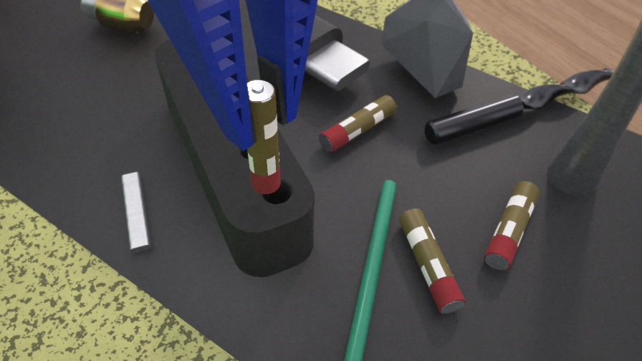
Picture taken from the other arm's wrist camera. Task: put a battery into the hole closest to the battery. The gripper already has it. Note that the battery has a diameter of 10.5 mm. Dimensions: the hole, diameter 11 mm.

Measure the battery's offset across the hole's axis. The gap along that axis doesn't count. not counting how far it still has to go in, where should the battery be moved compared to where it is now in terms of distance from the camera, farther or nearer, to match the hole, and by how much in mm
farther, 1.5 mm

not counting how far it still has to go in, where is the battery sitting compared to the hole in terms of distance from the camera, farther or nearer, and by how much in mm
nearer, 1.5 mm

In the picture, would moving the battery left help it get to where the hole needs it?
No

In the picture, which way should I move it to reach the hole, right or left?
right

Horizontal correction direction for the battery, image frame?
right
